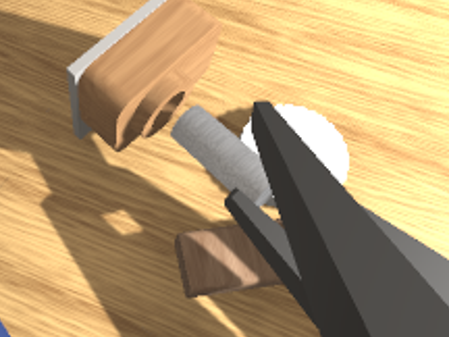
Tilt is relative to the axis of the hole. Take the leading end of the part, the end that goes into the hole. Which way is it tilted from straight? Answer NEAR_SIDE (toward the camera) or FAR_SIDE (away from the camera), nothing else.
FAR_SIDE

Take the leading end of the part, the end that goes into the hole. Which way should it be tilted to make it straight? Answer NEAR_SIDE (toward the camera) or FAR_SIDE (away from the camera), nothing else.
NEAR_SIDE
